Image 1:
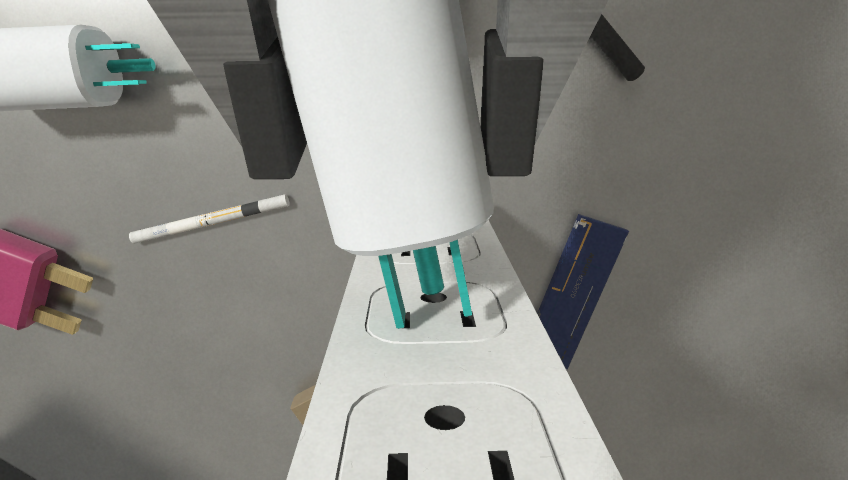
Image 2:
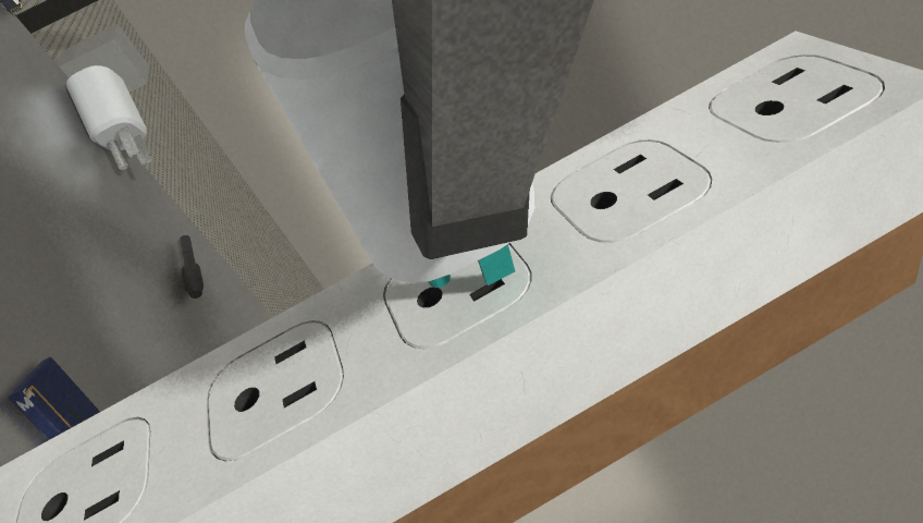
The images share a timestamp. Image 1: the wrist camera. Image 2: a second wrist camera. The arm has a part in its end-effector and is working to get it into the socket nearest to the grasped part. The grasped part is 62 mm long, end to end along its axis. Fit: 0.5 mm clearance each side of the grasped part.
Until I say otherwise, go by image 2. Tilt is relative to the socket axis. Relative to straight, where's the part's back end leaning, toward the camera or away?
It's leaning toward the camera.
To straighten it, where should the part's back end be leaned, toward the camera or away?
It should be leaned away from the camera.
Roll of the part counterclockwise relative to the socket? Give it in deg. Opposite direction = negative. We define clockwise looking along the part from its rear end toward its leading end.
-2
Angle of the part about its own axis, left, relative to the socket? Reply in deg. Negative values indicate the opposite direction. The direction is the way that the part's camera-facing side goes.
+2
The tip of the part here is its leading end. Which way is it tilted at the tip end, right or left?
left
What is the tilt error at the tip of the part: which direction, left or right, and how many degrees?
Left, 3°
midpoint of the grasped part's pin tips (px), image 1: (433, 303)
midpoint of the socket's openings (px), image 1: (434, 308)
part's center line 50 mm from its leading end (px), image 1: (375, 40)
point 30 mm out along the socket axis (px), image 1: (433, 163)
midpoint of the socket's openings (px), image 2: (454, 283)
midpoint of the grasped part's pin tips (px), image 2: (465, 267)
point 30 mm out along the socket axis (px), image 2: (397, 171)
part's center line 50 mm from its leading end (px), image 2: (388, 62)
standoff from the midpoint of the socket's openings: 2.8 mm
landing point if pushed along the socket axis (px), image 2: (469, 276)
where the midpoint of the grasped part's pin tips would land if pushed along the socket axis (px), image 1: (434, 316)
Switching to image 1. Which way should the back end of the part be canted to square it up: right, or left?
It should be canted right.
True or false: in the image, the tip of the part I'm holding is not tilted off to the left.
True
